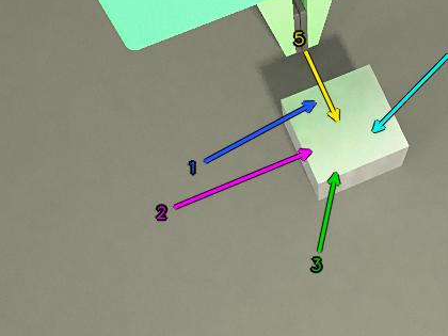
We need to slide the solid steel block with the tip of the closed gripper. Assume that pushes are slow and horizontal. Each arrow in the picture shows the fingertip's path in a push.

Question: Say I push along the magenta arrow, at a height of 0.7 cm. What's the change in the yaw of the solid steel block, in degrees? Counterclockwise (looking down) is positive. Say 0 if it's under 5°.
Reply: 0

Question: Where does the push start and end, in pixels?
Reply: From [175, 207] to [309, 151]
